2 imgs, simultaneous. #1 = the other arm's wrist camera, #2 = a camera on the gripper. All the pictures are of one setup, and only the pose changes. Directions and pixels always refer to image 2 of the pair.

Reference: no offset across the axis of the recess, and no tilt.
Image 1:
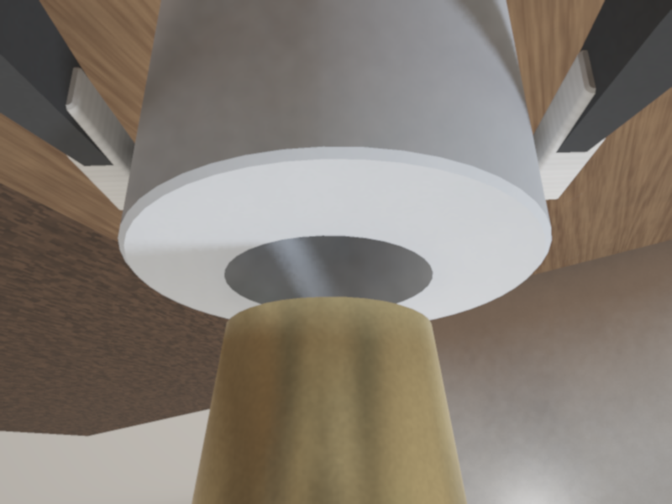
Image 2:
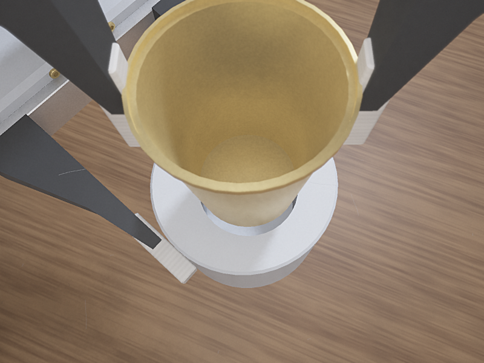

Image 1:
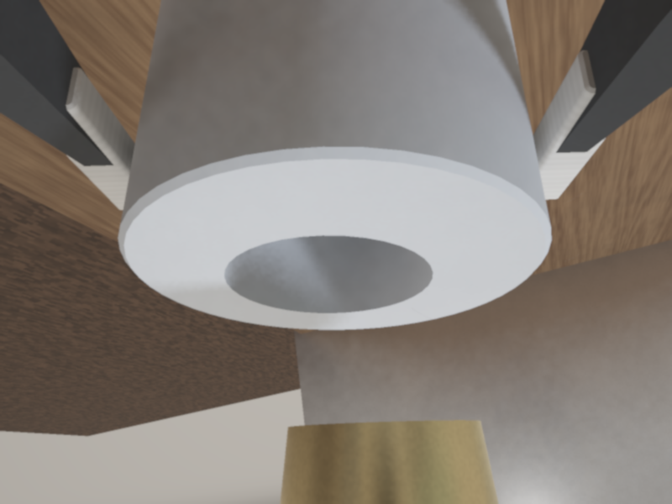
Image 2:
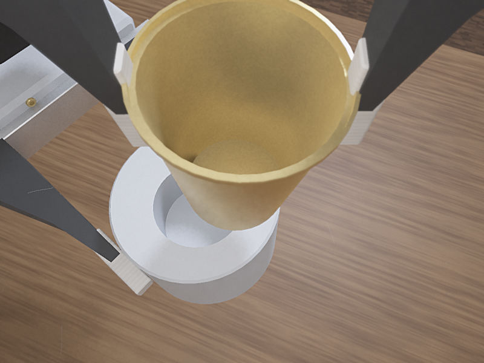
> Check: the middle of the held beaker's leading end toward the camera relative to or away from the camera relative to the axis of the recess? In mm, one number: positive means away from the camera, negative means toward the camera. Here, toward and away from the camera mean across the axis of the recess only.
-6

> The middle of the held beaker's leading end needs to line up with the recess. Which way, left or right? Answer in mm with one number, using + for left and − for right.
16

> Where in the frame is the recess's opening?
[198, 203]

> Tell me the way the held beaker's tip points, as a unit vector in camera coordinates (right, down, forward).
[-0.04, 0.39, 0.92]
